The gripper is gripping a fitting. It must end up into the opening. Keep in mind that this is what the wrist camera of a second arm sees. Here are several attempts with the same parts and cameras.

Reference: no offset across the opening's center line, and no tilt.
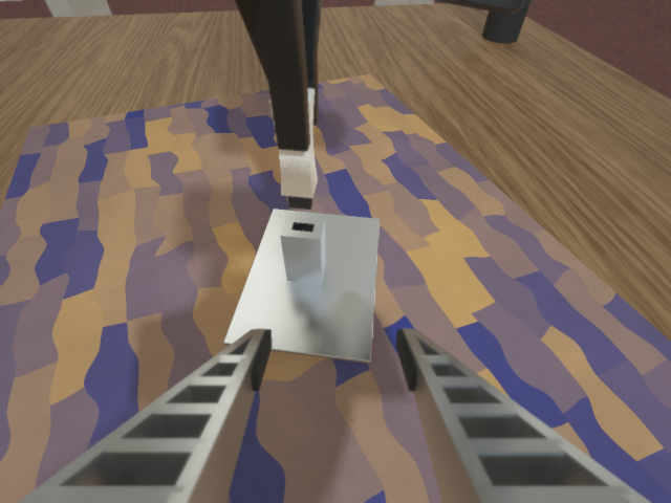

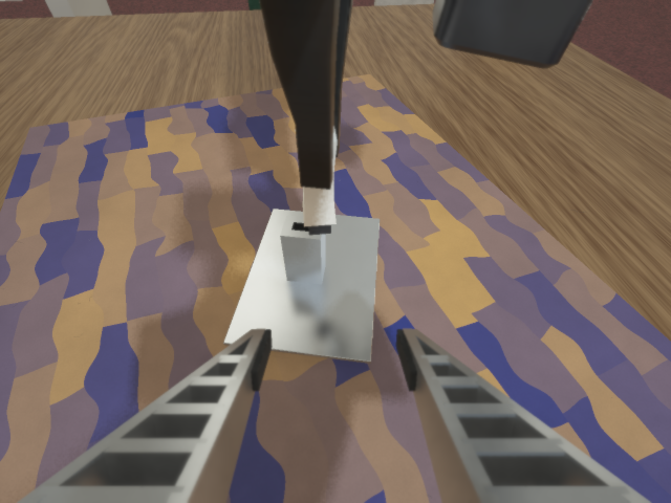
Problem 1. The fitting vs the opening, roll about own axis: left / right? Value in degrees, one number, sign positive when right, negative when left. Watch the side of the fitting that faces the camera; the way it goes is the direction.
14

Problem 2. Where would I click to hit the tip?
[319, 230]

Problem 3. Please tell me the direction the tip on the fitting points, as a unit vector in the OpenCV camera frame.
[0.00, 0.62, 0.78]

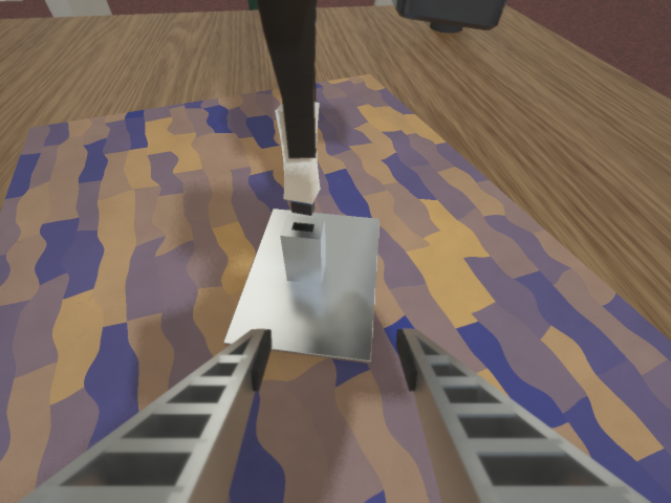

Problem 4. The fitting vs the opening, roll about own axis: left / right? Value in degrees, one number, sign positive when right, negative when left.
-7

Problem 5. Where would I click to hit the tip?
[303, 211]

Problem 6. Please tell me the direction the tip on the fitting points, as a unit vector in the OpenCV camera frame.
[-0.02, 0.72, 0.69]

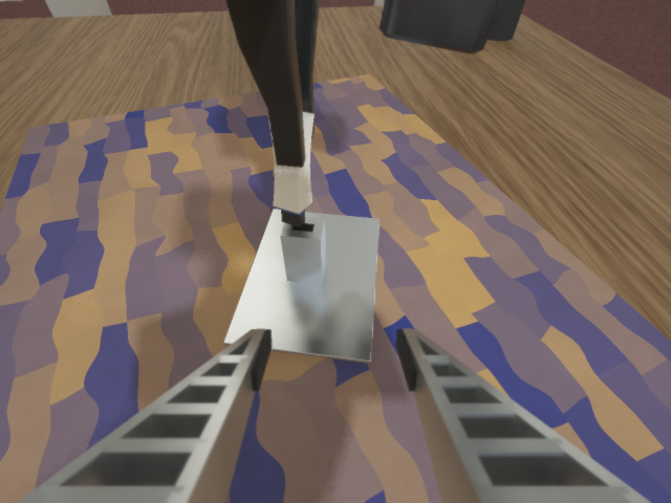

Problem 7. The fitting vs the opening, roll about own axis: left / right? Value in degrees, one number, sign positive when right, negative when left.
-19

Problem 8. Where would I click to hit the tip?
[293, 222]

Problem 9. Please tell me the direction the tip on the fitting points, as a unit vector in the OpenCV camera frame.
[-0.05, 0.80, 0.60]

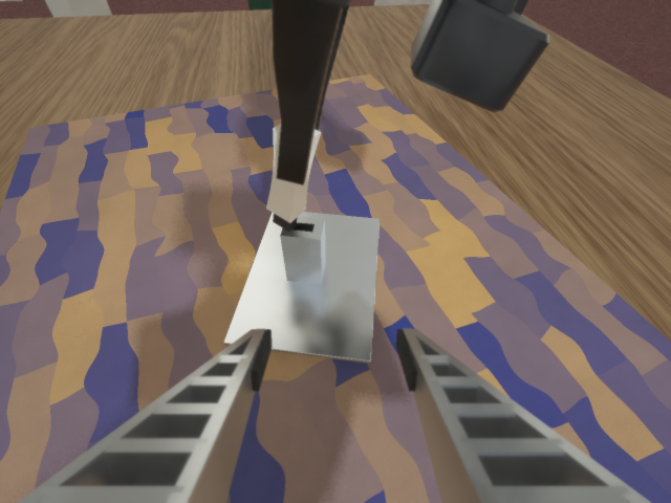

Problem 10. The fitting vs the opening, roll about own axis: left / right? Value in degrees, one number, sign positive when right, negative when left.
-24

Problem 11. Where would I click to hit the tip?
[284, 224]

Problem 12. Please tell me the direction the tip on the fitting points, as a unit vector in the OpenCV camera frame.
[-0.21, 0.65, 0.73]

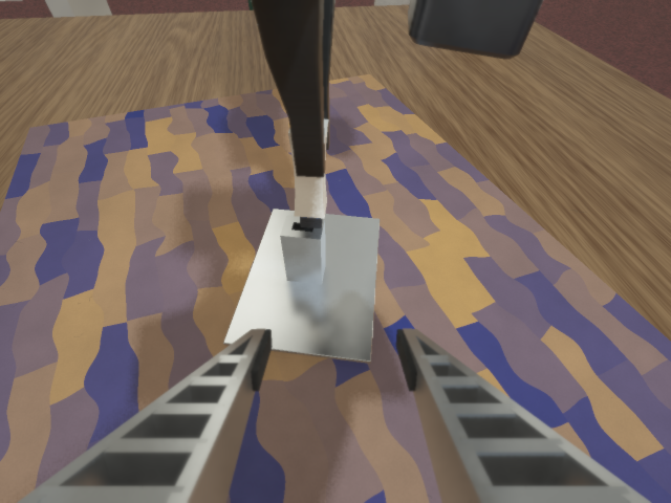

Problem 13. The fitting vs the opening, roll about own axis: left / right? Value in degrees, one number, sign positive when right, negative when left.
3

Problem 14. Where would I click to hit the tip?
[311, 224]

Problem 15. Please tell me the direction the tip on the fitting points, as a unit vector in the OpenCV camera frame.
[-0.03, 0.68, 0.74]

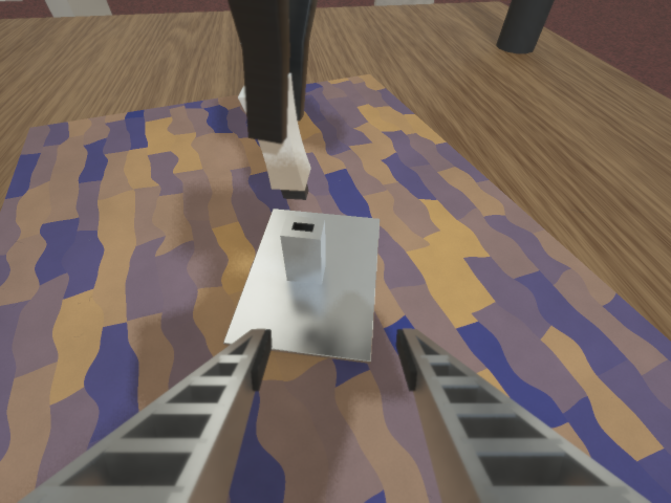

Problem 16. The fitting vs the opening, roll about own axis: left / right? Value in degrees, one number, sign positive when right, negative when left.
-3

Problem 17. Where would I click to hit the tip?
[296, 195]

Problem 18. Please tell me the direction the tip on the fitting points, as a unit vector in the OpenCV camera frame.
[0.10, 0.53, 0.84]

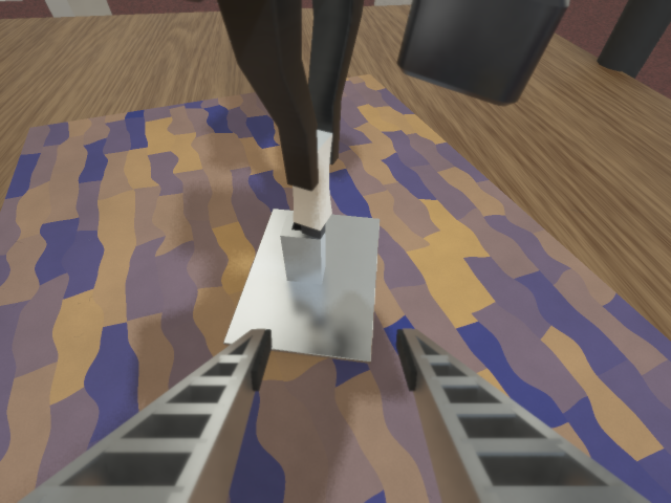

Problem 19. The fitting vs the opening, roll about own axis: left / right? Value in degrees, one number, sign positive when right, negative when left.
-17

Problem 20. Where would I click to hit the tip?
[313, 233]

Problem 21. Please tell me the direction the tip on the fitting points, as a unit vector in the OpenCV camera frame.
[-0.01, 0.66, 0.75]
